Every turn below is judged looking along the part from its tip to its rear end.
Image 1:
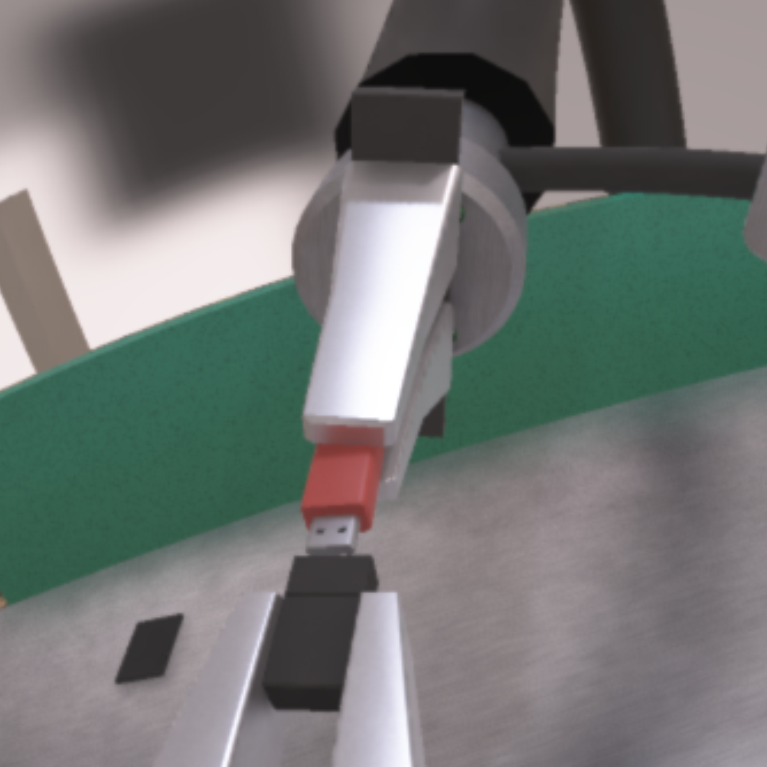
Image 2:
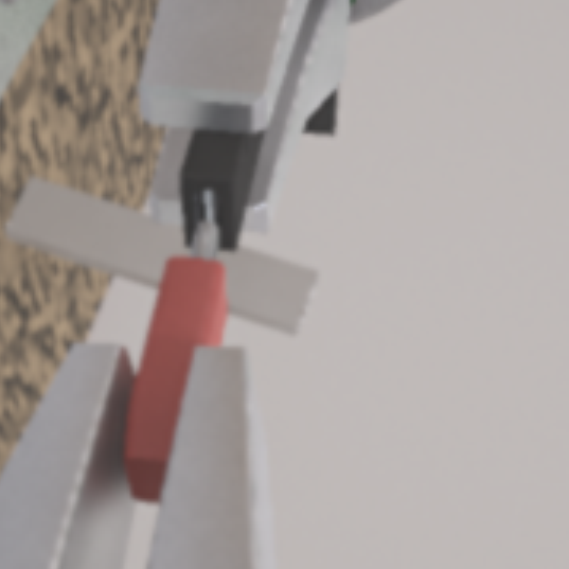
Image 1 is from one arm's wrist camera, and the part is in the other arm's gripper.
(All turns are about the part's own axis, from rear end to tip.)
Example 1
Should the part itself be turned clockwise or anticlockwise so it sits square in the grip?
clockwise
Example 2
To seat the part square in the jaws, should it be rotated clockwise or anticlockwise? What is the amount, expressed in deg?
clockwise, 7.7 degrees
